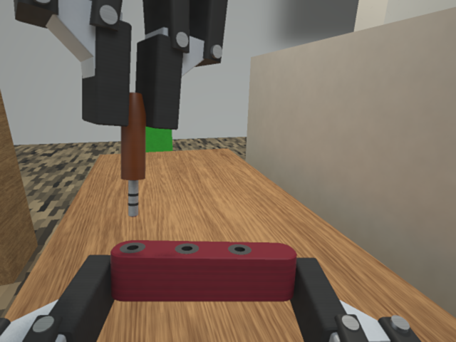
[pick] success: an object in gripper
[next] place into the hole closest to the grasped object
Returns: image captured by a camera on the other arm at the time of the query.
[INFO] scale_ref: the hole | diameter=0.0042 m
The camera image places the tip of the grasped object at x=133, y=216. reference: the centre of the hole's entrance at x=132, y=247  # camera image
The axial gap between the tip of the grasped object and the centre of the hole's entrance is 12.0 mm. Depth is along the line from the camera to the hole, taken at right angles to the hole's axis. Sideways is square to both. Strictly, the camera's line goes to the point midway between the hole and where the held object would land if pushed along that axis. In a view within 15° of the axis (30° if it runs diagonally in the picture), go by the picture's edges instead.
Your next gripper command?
It's lined up and straight, so guide it straight in.
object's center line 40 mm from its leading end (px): x=133, y=104
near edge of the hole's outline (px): x=132, y=250
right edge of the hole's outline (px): x=138, y=247
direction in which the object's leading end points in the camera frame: [-0.05, 0.99, 0.12]
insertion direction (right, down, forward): [-0.05, 0.99, 0.12]
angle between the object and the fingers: 5°
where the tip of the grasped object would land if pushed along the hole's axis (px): x=133, y=247
